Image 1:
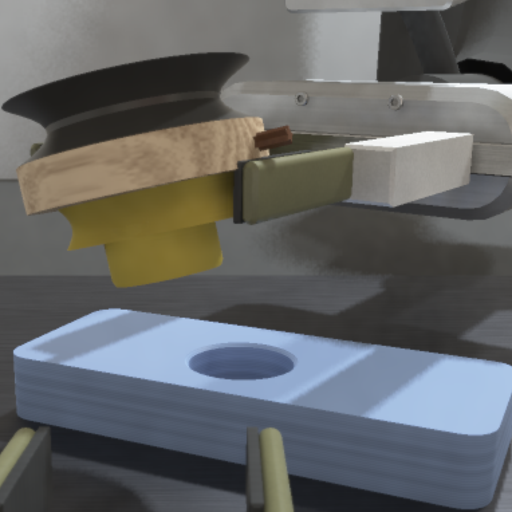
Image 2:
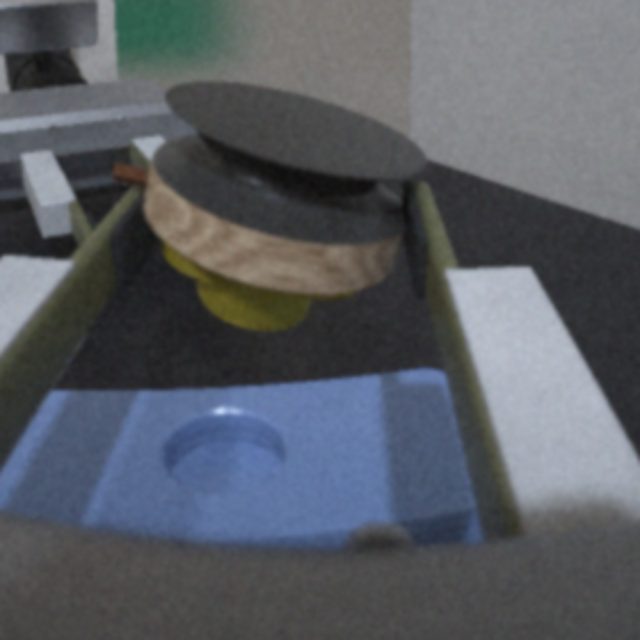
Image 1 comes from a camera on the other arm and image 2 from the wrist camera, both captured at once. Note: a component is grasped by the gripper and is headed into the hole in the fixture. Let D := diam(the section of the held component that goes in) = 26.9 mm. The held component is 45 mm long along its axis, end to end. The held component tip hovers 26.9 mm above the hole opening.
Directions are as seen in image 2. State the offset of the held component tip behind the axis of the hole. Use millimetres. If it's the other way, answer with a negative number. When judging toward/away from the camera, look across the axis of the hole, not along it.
22

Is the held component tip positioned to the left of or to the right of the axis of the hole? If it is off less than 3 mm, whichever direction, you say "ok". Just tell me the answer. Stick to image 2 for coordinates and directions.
right

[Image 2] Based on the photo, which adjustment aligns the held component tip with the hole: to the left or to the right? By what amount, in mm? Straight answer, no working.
left, 10 mm

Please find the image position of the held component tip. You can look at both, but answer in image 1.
[169, 275]

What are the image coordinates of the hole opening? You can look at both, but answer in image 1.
[241, 360]

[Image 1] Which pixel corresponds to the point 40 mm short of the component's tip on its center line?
[132, 107]

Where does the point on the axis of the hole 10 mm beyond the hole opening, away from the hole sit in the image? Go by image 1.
[241, 323]

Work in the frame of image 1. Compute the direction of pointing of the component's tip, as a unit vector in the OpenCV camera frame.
[0.21, 0.97, 0.13]

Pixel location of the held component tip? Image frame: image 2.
[252, 299]

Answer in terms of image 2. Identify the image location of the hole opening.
[223, 448]

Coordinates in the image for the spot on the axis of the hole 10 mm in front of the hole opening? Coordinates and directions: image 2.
[219, 415]

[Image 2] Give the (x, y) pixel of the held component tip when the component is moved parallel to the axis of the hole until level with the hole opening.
[258, 388]

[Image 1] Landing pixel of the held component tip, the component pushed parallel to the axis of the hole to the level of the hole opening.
[169, 381]

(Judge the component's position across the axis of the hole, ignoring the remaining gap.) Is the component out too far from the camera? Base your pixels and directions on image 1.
No
